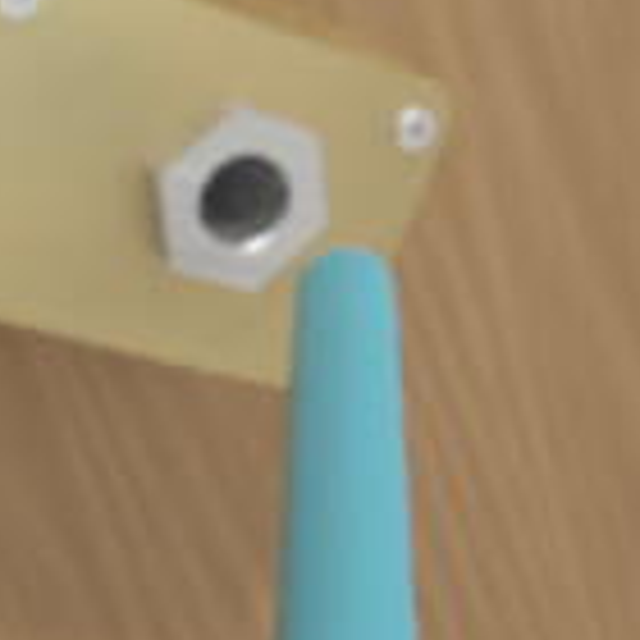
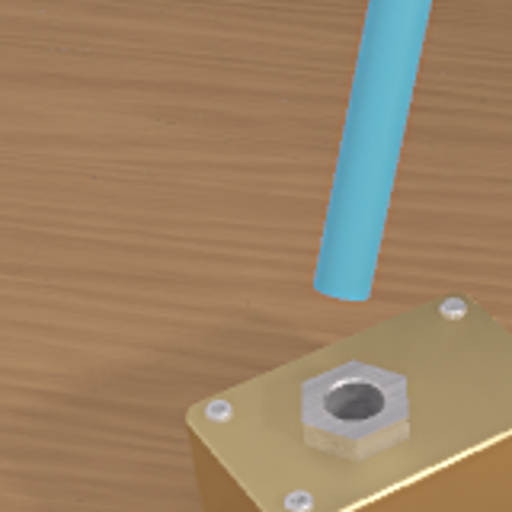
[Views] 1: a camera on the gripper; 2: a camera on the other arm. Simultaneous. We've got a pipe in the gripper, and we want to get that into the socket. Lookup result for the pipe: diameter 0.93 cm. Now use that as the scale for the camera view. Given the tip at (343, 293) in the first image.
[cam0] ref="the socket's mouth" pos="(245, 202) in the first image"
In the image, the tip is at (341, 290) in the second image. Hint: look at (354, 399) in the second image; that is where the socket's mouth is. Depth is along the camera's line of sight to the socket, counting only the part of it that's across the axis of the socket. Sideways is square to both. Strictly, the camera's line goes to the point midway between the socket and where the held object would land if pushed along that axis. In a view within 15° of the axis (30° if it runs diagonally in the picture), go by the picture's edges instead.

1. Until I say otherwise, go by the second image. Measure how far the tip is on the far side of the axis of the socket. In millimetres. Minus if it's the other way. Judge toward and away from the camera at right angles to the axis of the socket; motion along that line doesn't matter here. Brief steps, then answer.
The second image: tip at (341, 290), socket at (354, 399)
The first image: tip at (343, 293), socket at (245, 202)
Let g be the gap along the axis, d the offset away from the second image's camera, and s the offset to the right in the second image
s ≈ -0.6 mm
In the second image it looks 17.7 mm out along the axis: 0.75 g + 0.66 d = 17.7
In the first image it looks 0.7 mm across the axis (down is positive): 0.99 d - 0.14 s = 0.7
Solving: g = 23.1 mm, d = 0.6 mm
So: 0.6

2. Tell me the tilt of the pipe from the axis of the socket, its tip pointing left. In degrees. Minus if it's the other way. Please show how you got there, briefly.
Tip at (341, 290)
30 mm back along its center line: (378, 106)
If it were straight, that would be at (326, 130)
The difference has a component of 55.3 px right
At about 6.56 px/mm, that's 55.3 / 6.56 = 8.4 mm
Its tail end leans asin(8.4 / 30) = 16° that way, so its tip points left
So: 16

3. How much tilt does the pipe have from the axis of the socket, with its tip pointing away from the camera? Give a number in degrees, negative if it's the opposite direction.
-22
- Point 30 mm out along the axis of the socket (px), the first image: (380, 313)
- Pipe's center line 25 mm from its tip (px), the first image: (343, 416)
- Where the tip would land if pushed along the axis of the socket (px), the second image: (350, 397)
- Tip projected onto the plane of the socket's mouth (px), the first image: (244, 210)
